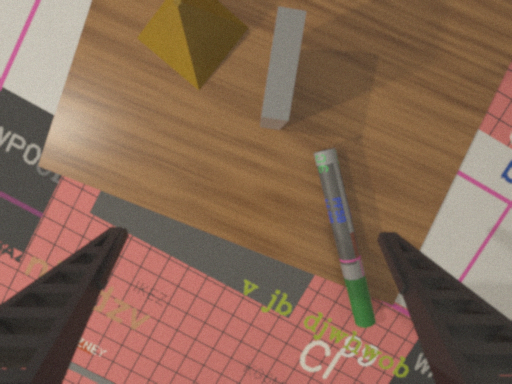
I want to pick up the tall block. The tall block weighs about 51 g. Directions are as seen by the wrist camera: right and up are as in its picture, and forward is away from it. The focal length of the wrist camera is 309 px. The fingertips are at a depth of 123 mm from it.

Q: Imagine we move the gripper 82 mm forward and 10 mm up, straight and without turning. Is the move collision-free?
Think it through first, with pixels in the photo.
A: Path of the gripper's tip: (253, 233) to (253, 202)
Height above the table: 120 mm to 37 mm
Nothing is in the way.
Answer: Yes
